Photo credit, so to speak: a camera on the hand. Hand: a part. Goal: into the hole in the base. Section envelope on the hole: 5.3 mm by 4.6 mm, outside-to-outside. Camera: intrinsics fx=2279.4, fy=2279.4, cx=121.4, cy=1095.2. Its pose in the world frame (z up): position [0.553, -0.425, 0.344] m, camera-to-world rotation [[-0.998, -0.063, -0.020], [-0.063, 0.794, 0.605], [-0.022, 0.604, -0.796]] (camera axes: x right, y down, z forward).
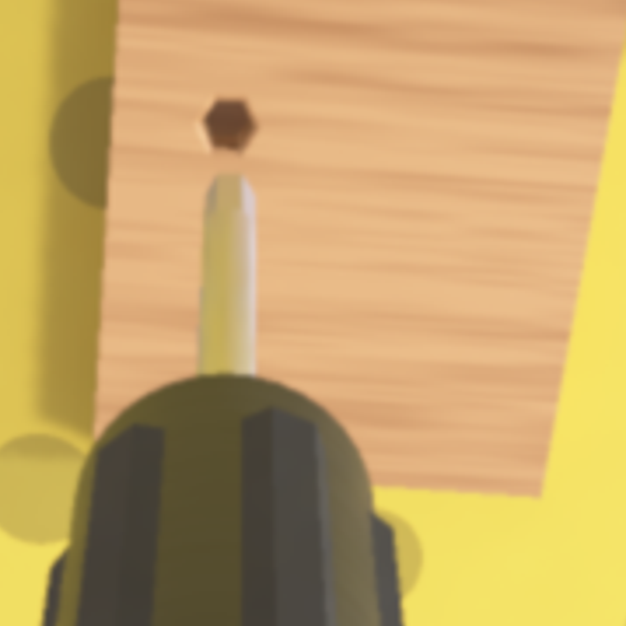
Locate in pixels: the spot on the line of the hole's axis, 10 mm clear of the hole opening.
(228, 154)

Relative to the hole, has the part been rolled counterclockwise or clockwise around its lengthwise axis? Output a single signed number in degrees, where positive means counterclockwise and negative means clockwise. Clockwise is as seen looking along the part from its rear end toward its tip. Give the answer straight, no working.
4

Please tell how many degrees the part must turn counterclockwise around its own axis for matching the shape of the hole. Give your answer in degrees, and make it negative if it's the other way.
-4

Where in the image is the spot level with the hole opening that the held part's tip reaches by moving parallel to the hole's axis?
(225, 120)

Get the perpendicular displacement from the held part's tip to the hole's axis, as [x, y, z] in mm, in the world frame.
[-0.2, 0.5, 0.0]

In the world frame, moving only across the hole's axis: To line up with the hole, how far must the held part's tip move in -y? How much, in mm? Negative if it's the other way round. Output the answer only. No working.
0

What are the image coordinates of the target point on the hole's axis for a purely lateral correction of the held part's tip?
(231, 200)

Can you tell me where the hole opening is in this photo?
(227, 125)

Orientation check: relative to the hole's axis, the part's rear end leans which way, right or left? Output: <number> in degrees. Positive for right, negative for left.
-1

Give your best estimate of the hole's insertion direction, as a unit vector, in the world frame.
[0.00, 0.00, -1.00]

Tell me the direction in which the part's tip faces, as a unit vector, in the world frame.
[-0.02, -0.04, -1.00]

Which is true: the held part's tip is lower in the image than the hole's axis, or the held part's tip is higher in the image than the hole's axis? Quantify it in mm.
Higher, 1 mm

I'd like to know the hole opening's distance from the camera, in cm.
24.0 cm

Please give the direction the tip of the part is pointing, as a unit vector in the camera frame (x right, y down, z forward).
[0.04, -0.64, 0.77]

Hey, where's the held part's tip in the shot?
(229, 195)

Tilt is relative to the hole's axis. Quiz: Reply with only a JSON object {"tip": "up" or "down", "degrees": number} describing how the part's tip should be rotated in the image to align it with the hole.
{"tip": "down", "degrees": 2}

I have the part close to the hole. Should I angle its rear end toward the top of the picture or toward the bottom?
Top

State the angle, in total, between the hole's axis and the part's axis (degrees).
3°
